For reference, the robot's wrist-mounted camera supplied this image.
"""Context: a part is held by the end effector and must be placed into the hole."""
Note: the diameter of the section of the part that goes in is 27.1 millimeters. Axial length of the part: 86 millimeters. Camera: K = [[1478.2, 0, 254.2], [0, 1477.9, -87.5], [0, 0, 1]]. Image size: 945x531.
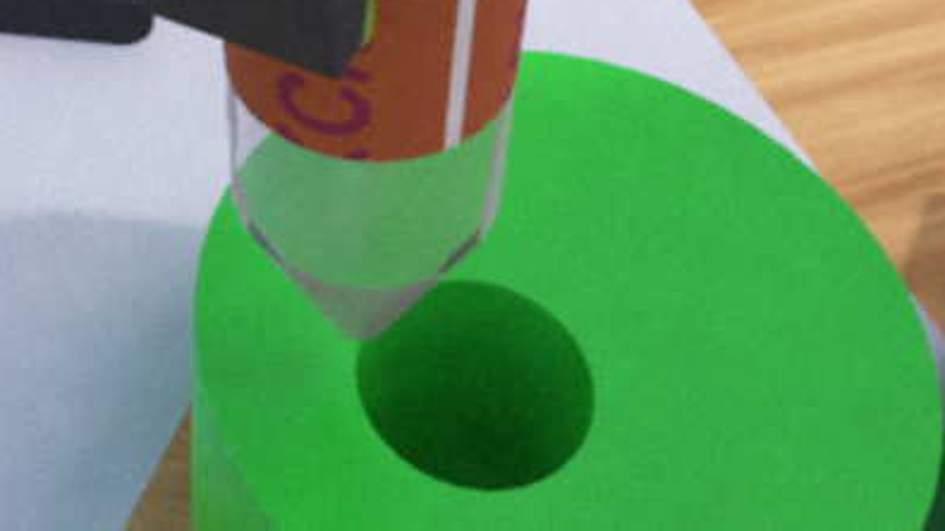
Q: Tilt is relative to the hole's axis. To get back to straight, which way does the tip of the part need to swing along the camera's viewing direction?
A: Toward the camera
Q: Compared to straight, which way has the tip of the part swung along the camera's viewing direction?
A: Away from the camera
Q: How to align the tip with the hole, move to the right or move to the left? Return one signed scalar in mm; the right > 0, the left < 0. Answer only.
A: 14.1
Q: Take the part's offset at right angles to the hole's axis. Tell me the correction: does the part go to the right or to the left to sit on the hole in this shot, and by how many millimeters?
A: To the right, 14.1 millimeters
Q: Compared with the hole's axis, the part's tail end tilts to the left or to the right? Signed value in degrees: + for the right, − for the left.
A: -2.9
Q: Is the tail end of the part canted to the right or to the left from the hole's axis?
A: left
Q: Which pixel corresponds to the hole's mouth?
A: [474, 378]
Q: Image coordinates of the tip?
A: [358, 314]
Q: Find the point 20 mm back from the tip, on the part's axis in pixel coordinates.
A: [363, 201]
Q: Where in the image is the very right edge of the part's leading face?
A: [388, 320]
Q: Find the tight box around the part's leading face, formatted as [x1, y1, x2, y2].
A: [327, 288, 388, 340]
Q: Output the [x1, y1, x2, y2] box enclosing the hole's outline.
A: [355, 279, 594, 490]
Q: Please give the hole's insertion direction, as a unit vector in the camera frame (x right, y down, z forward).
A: [-0.04, 0.77, 0.64]
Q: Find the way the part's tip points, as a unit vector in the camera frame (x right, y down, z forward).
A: [0.02, 0.75, 0.66]
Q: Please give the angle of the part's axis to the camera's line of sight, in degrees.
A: 33.8
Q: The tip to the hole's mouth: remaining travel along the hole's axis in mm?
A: 11.0 mm
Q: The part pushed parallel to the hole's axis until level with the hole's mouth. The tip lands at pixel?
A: [350, 370]
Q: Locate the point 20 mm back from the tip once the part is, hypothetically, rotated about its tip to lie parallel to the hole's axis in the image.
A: [374, 198]
